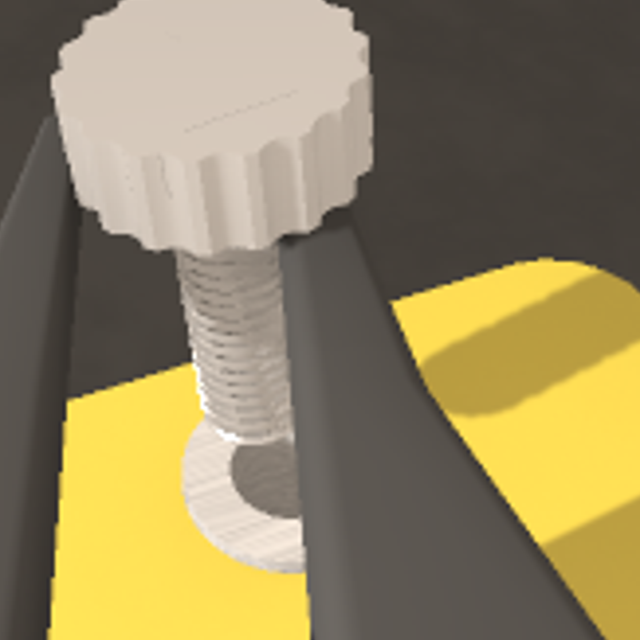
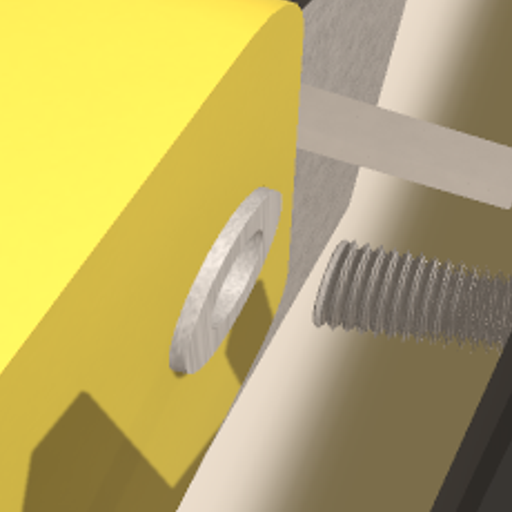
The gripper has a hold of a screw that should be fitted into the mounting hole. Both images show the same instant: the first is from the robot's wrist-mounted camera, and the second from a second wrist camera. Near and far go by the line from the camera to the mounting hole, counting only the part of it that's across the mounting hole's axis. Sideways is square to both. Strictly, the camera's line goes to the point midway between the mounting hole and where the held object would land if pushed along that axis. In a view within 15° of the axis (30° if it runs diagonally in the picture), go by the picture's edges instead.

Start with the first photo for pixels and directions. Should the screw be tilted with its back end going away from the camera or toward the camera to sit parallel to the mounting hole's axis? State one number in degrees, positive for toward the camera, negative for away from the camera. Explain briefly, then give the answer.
Tip at [255, 405]
30 mm back along its center line: [221, 155]
If it were straight, that would be at [257, 158]
The difference has a component of 4.1 px away from the camera
At about 8.2 px/mm, that's 4.1 / 8.2 = 0.5 mm
Its back end leans asin(0.5 / 30) = 1° that way, so its tip points toward the camera
=> 1
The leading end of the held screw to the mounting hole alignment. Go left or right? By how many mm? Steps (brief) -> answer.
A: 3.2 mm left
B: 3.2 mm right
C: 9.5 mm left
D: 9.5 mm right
Tip at [255, 405], mounting hole at [287, 469]
Gap along the axis ≈ 9.8 mm
Pushed straight in, it lands at [254, 471]
Its miss has a component of 33.2 px left
Scale that way ≈ 10.42 px/mm
Offset = 33.2 / 10.42 = 3.2 mm
=> B
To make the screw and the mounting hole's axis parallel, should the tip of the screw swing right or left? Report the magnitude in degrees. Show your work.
Tip at [255, 405]
30 mm back along its center line: [221, 155]
If it were straight, that would be at [257, 158]
The difference has a component of 35.9 px left
At about 12.68 px/mm, that's 35.9 / 12.68 = 2.8 mm
Its back end leans asin(2.8 / 30) = 5° that way, so its tip points right
=> left, 5°
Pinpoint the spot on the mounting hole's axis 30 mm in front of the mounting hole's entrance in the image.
[294, 245]
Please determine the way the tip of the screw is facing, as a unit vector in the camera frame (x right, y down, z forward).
[0.13, 0.80, 0.58]
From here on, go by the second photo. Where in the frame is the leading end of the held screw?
[328, 281]
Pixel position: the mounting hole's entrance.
[238, 278]
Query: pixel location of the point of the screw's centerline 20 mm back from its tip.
[499, 311]
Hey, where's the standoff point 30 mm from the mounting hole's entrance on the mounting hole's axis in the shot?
[489, 343]
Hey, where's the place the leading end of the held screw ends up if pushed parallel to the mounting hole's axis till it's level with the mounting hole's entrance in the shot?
[242, 258]
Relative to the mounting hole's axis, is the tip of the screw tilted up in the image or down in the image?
down
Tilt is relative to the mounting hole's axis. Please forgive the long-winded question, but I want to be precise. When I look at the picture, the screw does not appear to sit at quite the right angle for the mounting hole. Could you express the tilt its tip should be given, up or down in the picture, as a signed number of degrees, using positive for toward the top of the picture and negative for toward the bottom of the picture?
+5°
